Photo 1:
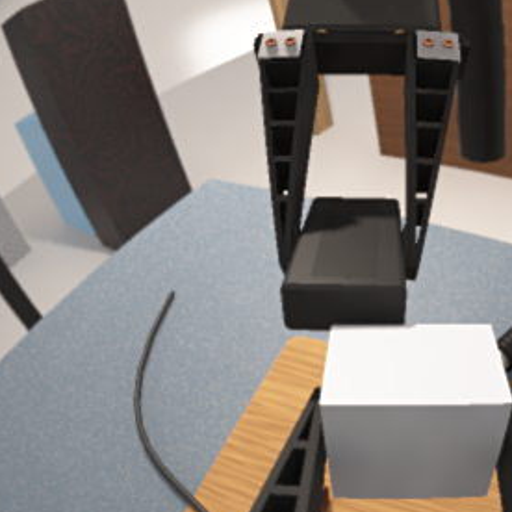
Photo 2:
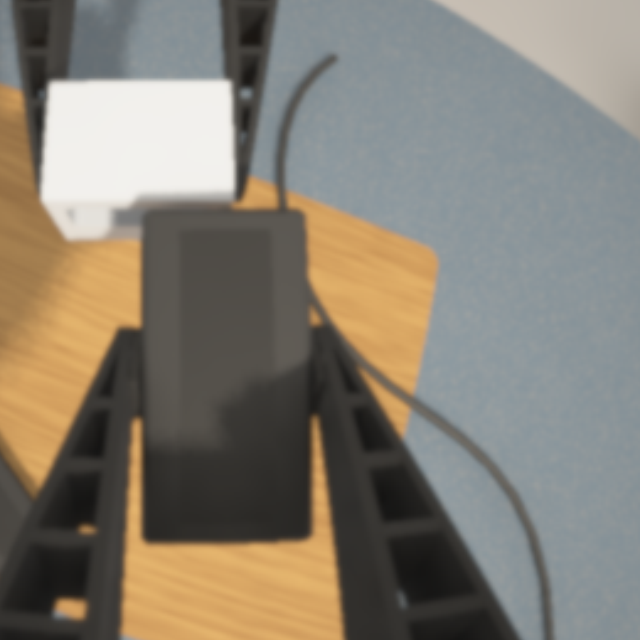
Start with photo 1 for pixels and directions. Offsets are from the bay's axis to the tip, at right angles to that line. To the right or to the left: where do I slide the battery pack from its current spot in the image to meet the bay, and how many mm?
To the right, 20 mm

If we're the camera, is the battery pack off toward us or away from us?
toward us

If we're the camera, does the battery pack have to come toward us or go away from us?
away from us
